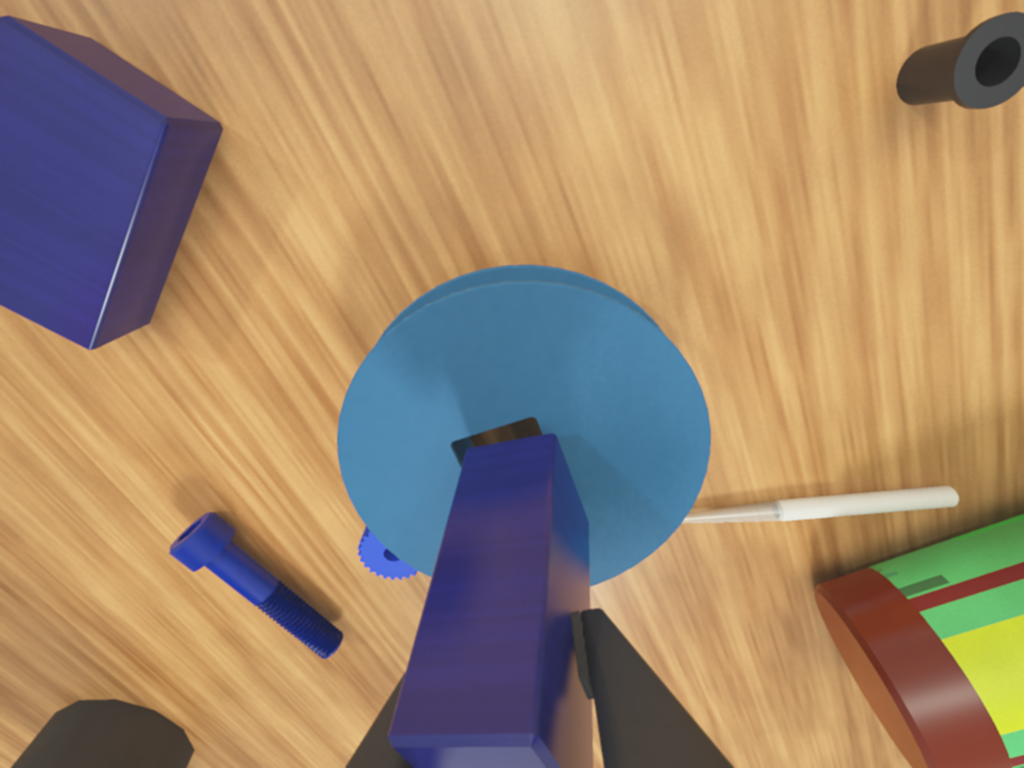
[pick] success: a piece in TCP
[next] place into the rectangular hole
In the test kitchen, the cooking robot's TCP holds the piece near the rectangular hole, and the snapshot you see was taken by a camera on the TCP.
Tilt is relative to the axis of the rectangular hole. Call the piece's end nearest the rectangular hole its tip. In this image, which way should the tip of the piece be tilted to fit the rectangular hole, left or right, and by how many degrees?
Left, 7 degrees
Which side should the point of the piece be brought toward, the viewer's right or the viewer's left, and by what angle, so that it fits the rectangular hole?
The viewer's left, 7°
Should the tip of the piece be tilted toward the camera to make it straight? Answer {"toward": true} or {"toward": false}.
{"toward": false}
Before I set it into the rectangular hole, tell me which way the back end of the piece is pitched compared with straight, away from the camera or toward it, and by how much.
Away from the camera by 10°
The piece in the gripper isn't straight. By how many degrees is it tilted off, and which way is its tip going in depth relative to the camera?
10°, tip toward the camera
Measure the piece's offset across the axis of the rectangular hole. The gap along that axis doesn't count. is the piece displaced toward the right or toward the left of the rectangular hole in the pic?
toward the right
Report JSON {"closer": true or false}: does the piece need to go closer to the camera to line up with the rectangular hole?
{"closer": false}
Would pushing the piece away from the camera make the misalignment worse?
No
